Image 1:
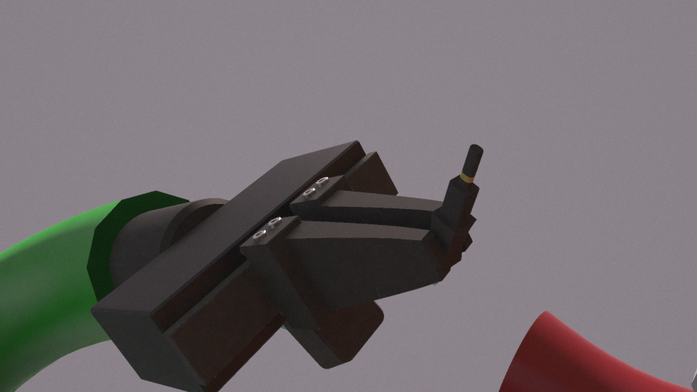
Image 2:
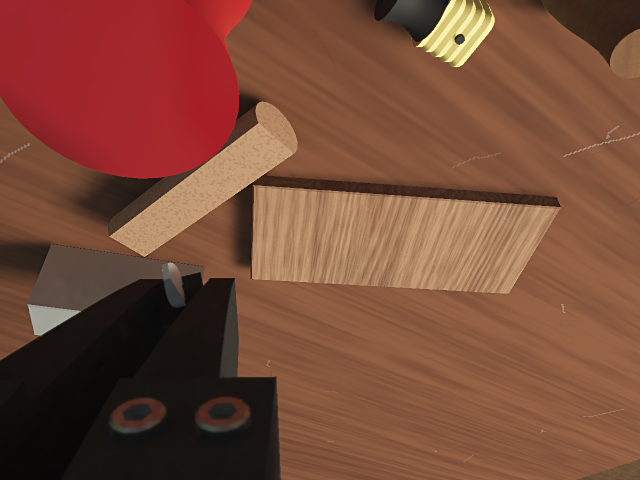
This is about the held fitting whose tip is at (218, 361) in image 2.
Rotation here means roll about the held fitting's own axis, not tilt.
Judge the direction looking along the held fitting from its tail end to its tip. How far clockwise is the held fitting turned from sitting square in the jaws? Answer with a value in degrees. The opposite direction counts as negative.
-15
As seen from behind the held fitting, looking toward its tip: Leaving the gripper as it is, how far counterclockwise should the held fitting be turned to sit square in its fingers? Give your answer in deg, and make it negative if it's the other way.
-15
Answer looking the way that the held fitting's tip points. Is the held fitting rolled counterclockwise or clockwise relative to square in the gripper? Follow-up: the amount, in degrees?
15° counterclockwise
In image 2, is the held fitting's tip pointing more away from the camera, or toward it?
away
